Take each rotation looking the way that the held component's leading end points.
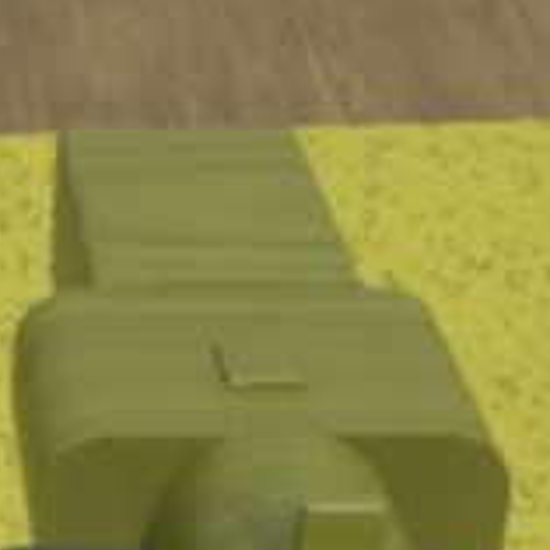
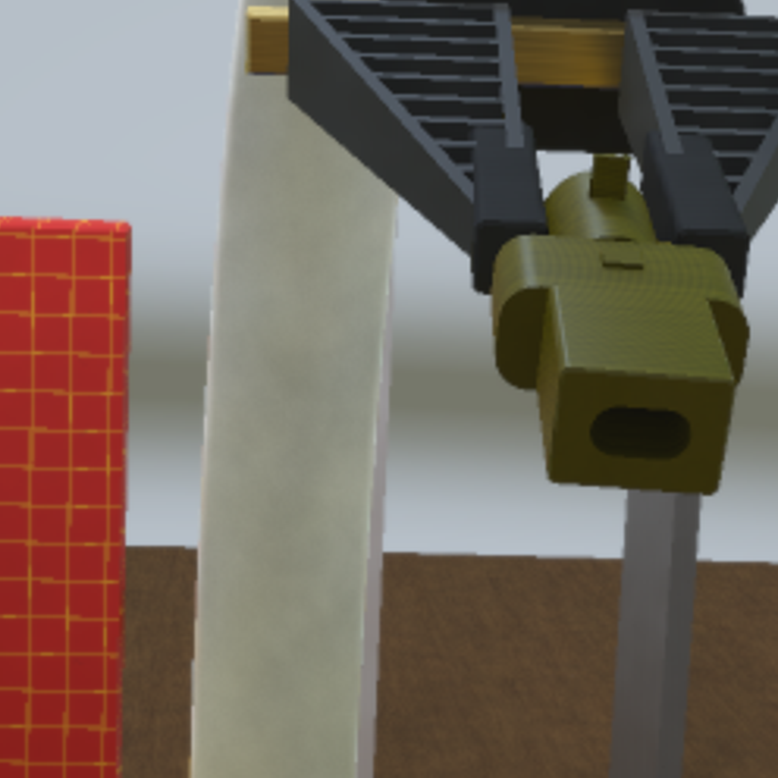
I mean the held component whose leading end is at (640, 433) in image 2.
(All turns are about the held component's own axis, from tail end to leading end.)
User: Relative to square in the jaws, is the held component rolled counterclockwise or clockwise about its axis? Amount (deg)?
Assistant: counterclockwise, 2°
